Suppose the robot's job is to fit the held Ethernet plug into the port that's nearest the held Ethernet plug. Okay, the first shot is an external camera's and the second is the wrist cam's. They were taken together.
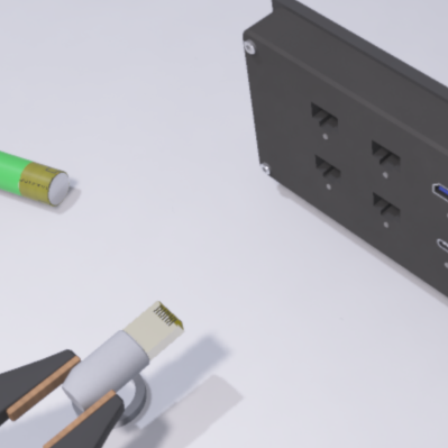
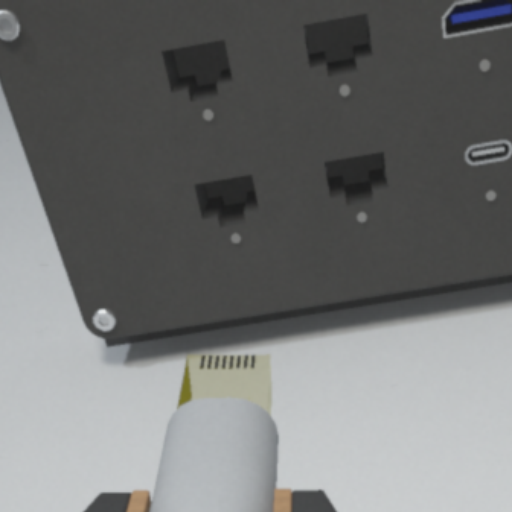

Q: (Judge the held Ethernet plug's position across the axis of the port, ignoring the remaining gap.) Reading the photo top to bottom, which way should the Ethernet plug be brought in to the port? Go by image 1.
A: Toward the top
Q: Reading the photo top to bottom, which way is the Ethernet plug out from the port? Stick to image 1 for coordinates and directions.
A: Toward the bottom
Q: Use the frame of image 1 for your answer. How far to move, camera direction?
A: 1.2 mm away from the camera.
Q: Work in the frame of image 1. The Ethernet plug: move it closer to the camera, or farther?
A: Farther
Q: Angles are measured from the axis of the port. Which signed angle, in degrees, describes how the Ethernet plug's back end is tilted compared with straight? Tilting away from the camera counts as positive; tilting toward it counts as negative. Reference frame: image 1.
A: +4°
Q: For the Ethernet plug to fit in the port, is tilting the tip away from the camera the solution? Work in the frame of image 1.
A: Yes
